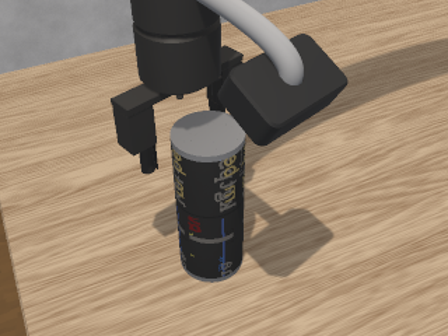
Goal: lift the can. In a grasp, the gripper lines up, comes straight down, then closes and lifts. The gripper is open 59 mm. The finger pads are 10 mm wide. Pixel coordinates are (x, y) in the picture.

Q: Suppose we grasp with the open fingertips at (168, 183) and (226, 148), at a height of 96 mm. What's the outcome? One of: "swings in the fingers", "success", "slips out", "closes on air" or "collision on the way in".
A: success
